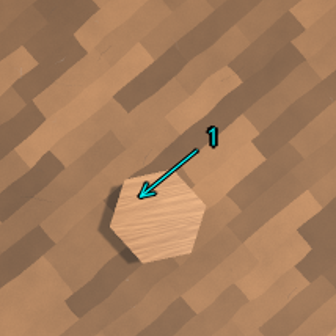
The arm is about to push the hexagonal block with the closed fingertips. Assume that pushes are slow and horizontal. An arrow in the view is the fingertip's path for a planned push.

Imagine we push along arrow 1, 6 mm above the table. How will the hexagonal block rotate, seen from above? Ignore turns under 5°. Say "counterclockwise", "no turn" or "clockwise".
counterclockwise

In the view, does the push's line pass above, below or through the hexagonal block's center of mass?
Above it

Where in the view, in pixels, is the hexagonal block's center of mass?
[155, 218]

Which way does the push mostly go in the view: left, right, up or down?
left

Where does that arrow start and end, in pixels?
From [196, 150] to [140, 196]
